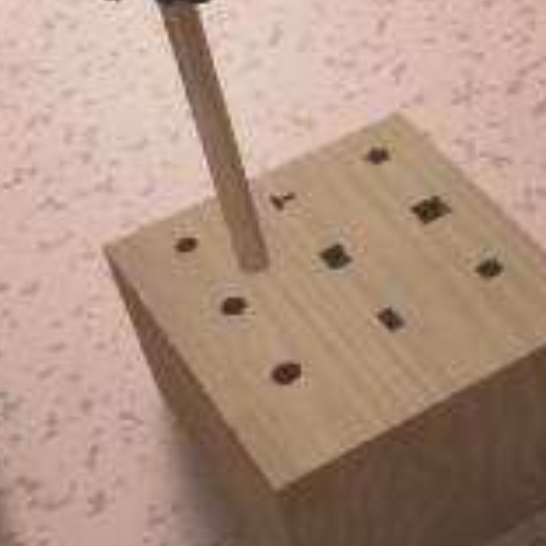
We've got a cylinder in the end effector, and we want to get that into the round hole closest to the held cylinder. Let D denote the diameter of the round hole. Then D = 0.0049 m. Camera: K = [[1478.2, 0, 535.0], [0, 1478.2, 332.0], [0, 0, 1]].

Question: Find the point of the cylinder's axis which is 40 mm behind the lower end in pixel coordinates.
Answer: (184, 25)

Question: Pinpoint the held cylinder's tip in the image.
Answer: (255, 263)

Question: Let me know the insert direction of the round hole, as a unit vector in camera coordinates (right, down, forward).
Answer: [0.08, 0.70, 0.71]

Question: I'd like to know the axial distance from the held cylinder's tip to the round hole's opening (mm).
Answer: 23.4 mm

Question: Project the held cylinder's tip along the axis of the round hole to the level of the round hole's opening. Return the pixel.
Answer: (288, 375)

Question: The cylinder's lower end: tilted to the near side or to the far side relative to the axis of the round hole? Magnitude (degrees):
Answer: 0°

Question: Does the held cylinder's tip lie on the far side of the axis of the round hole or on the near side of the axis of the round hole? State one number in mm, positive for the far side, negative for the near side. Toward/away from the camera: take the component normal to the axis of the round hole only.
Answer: -0.5

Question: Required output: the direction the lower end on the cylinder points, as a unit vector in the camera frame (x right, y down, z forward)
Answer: [0.08, 0.70, 0.71]

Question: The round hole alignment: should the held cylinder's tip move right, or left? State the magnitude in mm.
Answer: left, 0.2 mm

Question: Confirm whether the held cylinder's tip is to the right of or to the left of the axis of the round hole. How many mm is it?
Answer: right, 0.2 mm

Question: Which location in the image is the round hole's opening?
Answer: (286, 373)

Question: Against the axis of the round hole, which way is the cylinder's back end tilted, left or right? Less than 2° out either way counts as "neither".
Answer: neither
